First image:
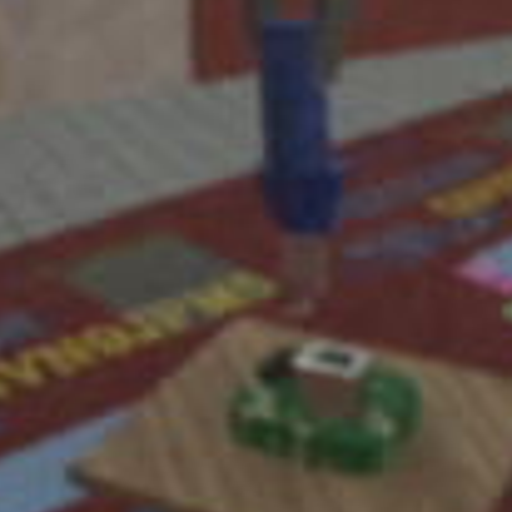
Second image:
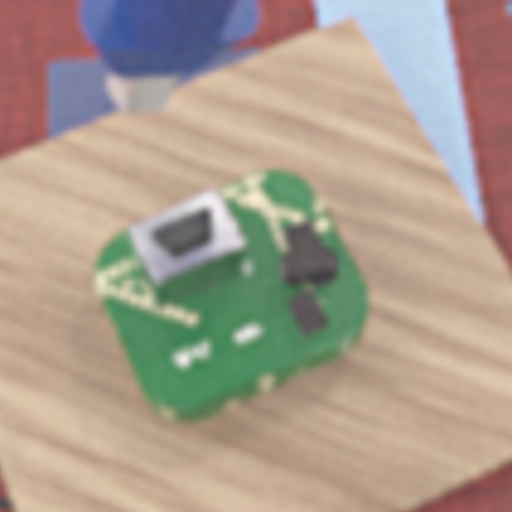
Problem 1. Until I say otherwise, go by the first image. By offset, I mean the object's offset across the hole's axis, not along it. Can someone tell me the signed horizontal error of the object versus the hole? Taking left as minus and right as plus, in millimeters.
-5 mm
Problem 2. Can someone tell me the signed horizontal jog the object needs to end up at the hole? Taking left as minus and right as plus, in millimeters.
+5 mm
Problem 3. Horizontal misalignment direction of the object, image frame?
left
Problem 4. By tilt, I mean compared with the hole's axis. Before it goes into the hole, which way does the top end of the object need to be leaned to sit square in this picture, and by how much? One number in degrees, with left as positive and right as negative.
-5°
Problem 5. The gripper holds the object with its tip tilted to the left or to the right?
The tip is tilted to the right.
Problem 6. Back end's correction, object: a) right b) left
a
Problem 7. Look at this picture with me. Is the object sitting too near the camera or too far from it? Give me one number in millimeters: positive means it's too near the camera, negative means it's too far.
+13 mm
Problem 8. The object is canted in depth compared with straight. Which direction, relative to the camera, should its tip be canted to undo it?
Away from the camera
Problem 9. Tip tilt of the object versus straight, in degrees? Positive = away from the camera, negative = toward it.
-11°
